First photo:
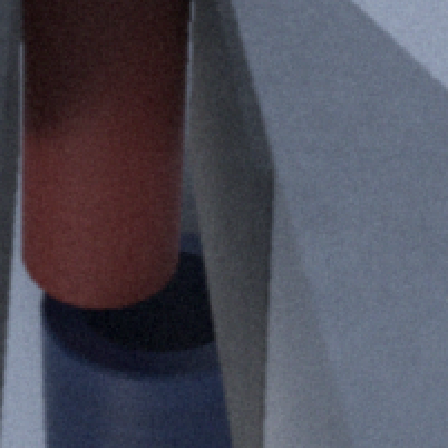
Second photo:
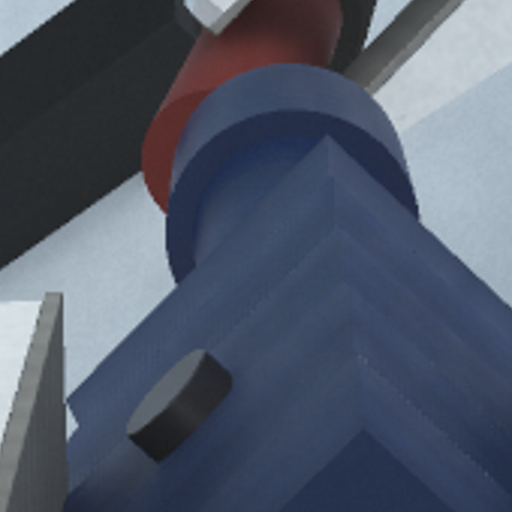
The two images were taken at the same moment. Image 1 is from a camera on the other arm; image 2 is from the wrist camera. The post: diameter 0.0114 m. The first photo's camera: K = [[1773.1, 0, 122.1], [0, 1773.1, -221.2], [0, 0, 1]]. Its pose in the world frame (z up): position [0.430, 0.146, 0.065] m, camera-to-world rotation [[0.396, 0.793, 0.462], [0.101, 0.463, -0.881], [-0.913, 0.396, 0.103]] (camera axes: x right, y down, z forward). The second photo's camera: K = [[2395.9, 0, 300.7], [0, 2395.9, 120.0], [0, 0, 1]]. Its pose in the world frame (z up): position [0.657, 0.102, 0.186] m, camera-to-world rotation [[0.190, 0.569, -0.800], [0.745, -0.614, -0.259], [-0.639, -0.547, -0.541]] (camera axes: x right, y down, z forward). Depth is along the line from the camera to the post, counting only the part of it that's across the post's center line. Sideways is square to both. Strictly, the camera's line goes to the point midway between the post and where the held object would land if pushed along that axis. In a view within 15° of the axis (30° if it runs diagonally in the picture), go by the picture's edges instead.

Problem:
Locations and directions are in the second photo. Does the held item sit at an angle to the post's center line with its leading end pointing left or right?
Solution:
Left
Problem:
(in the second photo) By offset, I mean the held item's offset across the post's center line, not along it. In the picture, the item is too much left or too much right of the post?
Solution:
Too much right
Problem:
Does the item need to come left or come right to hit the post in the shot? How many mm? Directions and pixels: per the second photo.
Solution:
Left, 5.3 mm
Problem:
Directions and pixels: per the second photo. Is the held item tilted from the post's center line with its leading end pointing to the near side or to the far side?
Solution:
Far side
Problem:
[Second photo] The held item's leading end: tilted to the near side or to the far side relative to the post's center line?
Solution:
Far side
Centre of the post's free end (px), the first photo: [100, 250]
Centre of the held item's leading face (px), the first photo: [160, 299]
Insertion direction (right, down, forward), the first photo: [0.03, -0.89, -0.46]
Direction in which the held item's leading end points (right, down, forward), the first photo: [-0.01, -0.94, -0.34]
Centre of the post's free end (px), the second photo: [217, 163]
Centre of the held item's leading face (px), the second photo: [289, 177]
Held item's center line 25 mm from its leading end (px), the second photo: [295, 272]
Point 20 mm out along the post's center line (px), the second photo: [177, 254]
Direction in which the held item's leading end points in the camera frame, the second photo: [-0.02, -0.22, 0.98]
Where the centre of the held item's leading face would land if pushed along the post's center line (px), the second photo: [290, 171]
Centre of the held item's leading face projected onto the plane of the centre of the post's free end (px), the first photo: [161, 285]
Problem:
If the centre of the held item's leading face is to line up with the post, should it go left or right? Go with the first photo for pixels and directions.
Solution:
Left
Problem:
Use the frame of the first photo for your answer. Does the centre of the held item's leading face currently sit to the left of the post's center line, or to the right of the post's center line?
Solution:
Right
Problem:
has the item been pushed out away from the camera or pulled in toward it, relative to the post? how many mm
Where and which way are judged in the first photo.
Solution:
pulled in toward the camera, 3.2 mm
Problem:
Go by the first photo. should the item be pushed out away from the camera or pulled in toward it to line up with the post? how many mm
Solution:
pushed out away from the camera, 3.2 mm
